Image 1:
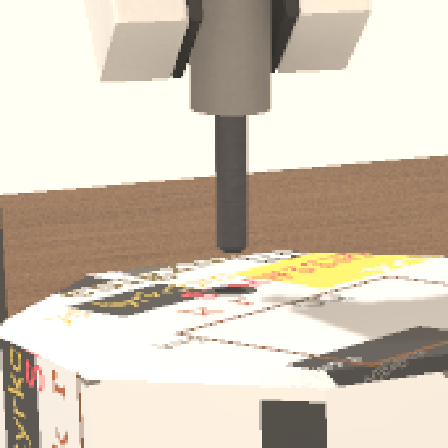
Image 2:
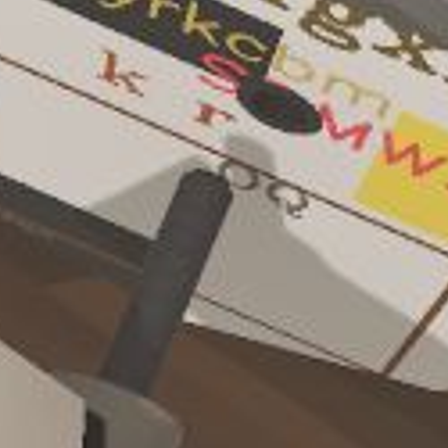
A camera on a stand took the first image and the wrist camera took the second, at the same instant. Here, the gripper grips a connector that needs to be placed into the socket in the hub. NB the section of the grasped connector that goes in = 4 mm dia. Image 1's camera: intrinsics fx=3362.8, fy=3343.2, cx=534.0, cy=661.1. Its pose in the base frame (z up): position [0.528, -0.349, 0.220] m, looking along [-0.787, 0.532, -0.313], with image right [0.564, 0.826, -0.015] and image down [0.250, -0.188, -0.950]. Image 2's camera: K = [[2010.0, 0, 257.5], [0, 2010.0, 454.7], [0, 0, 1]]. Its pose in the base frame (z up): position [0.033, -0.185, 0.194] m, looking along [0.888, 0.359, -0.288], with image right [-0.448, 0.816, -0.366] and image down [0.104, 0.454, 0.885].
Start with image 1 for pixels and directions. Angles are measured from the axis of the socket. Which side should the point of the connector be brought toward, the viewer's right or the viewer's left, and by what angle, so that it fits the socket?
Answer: The viewer's right, 2°
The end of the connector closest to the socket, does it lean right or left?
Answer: It leans left.
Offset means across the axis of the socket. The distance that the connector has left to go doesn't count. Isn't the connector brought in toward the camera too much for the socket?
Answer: Yes
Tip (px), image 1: (232, 250)
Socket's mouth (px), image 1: (231, 290)
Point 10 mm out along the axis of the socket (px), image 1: (227, 213)
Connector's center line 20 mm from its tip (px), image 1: (230, 92)
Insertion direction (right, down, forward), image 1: [0.01, 0.95, 0.31]
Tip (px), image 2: (210, 179)
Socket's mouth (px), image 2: (279, 108)
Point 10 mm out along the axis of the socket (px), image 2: (226, 229)
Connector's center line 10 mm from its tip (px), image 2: (158, 303)
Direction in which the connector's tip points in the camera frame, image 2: [0.36, -0.90, 0.26]
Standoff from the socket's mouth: 6 mm
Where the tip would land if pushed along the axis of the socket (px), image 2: (241, 109)
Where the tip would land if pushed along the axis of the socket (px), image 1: (234, 296)
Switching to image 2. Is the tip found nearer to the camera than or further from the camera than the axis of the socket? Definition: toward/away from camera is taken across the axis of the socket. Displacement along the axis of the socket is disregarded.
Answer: Further
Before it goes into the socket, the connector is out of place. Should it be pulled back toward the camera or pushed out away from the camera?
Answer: Pulled back
